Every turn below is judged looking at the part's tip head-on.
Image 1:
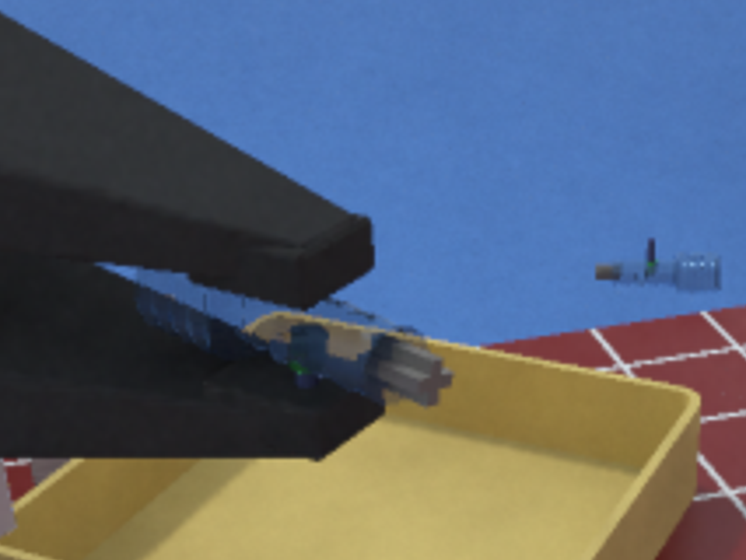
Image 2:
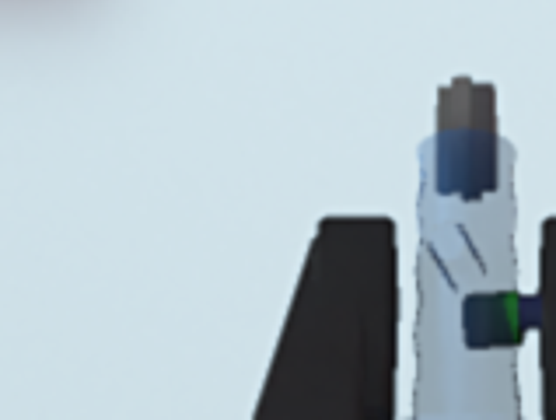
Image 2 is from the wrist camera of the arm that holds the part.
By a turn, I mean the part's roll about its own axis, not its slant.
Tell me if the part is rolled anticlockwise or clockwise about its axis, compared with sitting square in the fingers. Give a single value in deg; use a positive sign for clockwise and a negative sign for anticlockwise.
11.5
